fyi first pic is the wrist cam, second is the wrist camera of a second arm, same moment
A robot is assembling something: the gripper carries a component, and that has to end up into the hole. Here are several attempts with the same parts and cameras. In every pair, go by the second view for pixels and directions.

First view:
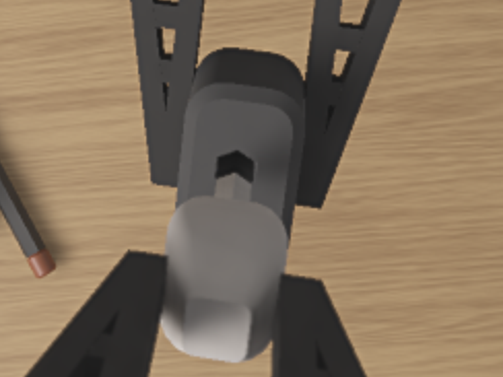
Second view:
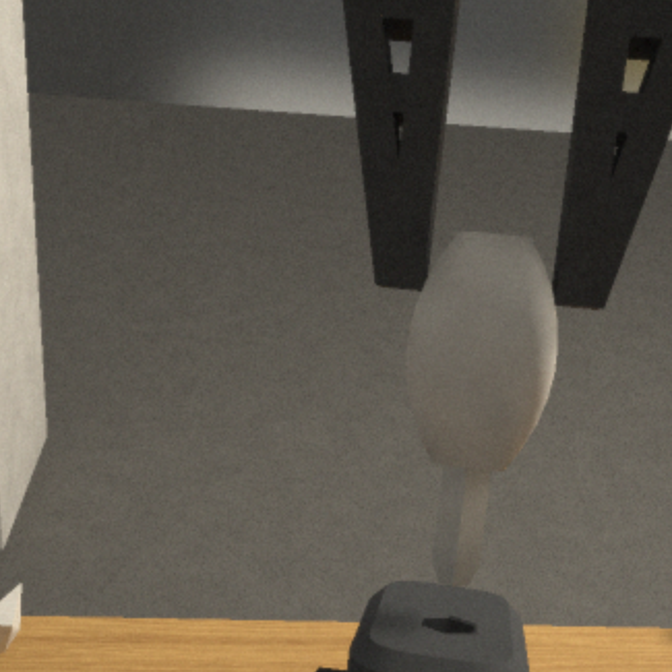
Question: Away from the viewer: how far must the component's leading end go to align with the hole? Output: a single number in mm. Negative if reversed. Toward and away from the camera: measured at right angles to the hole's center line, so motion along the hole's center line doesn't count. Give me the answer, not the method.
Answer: 0.0
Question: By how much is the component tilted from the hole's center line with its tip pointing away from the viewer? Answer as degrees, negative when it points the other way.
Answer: 0.0
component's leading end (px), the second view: (453, 582)
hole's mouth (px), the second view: (448, 624)
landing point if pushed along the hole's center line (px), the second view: (448, 624)
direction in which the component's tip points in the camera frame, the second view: [-0.11, 0.99, 0.09]

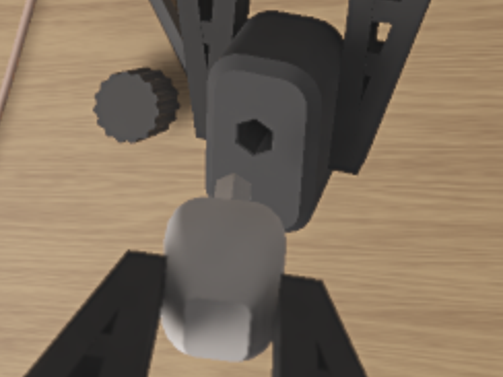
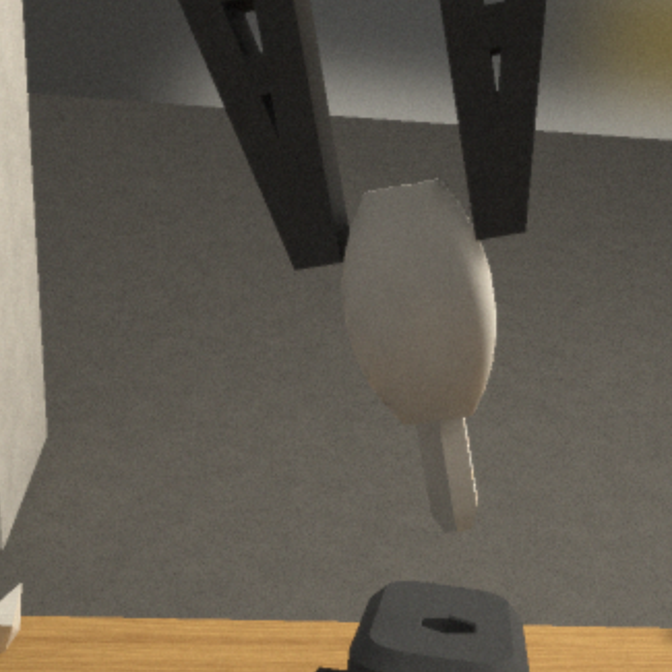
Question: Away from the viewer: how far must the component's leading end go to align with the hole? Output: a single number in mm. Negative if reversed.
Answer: -1.6
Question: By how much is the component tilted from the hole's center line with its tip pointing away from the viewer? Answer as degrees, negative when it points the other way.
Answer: 9.3
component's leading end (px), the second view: (457, 527)
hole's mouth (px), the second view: (448, 624)
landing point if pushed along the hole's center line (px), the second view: (446, 618)
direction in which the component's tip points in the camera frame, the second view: [0.17, 0.96, 0.21]

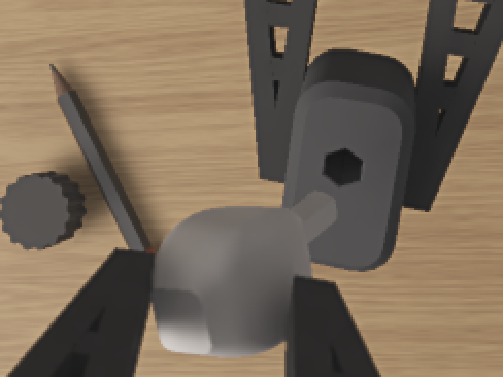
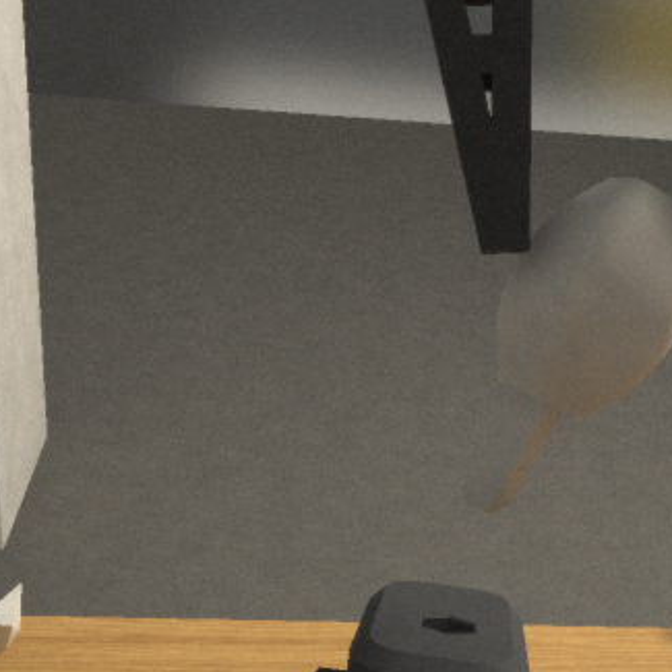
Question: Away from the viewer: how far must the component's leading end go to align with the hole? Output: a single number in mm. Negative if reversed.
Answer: 0.0
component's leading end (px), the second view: (477, 506)
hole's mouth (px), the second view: (448, 624)
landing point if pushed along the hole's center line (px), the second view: (462, 626)
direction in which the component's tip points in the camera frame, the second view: [-0.47, 0.88, 0.10]
